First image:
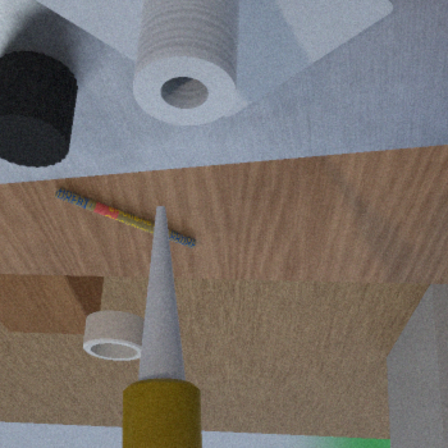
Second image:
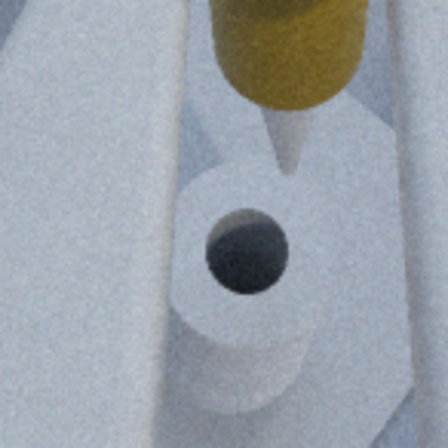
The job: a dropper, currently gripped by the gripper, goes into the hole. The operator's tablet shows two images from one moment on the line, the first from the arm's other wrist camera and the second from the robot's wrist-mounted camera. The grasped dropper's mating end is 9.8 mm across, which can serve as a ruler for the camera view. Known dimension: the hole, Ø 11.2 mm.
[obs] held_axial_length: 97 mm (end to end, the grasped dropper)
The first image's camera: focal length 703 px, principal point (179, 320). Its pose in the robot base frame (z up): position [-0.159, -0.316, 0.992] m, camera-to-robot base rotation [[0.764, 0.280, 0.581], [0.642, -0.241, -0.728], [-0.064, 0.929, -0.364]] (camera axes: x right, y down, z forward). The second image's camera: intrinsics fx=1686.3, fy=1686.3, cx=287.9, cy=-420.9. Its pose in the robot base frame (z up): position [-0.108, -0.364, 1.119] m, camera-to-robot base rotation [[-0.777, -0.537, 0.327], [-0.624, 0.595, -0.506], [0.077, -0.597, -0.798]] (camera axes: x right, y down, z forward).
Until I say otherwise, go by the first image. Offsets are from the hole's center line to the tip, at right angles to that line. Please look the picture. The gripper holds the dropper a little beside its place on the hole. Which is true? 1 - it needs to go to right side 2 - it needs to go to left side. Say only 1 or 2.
1
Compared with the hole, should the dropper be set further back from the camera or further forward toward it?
Further forward
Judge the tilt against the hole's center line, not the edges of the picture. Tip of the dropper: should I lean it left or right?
Right.
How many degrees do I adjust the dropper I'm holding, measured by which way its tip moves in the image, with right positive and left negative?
4°
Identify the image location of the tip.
(161, 208)
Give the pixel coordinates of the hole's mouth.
(184, 93)
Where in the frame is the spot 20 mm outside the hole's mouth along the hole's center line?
(178, 166)
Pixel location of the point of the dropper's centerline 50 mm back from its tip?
(162, 433)
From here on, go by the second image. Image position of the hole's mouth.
(247, 251)
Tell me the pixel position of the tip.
(288, 169)
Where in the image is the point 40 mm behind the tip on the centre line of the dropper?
(288, 43)
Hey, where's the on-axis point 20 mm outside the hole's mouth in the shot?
(256, 206)
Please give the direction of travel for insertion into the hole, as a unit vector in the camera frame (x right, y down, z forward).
[-0.08, 0.60, 0.80]
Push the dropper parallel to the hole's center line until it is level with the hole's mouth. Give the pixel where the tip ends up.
(271, 239)
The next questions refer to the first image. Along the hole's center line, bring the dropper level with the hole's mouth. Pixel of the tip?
(170, 96)
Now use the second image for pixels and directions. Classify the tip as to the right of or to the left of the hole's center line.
Right
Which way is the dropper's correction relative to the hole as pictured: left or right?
Left
